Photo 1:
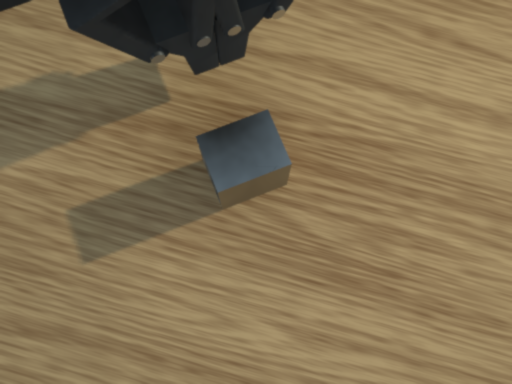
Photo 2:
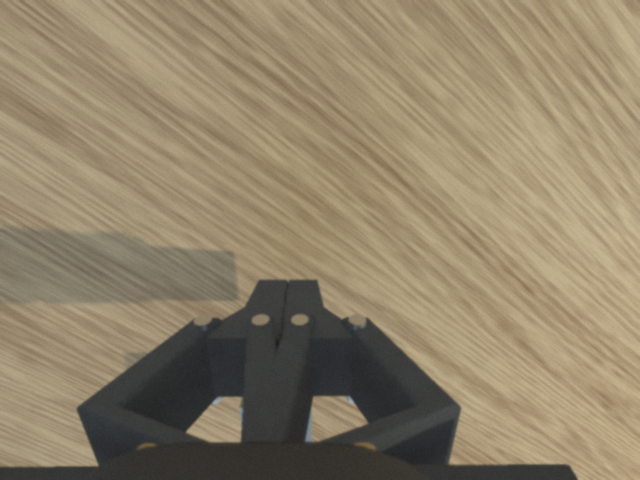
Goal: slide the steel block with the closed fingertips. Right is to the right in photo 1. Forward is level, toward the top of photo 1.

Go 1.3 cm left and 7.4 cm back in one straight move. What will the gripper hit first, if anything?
The steel block
